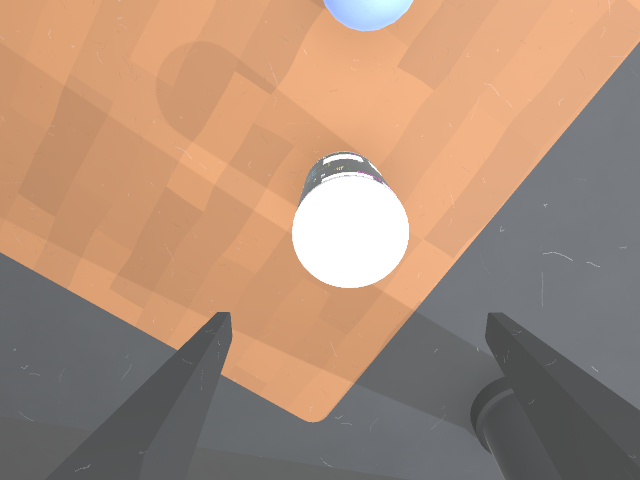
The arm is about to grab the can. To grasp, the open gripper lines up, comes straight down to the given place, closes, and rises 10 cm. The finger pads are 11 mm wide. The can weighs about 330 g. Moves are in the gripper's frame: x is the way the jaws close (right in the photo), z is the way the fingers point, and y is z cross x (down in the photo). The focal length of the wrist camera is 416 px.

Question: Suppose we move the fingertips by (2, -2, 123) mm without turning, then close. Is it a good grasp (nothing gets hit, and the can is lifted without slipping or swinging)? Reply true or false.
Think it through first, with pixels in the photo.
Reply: Open fingertips: (277, 221) and (418, 221)
Their height above the table: 96 mm
Way in: clear.
The fingers overlap it by 26 mm from their tips.
Width at the pads: 65 mm
Once gripped, the pads press on it head-on.
Weight: about 330 g
Center of mass: (346, 208), 1 mm horizontally from the middle of where it's gripped
The pads can hold that.
Answer: true

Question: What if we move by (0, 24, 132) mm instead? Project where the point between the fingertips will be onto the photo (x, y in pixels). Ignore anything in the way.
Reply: (343, 255)

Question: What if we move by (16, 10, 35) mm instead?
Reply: (388, 304)
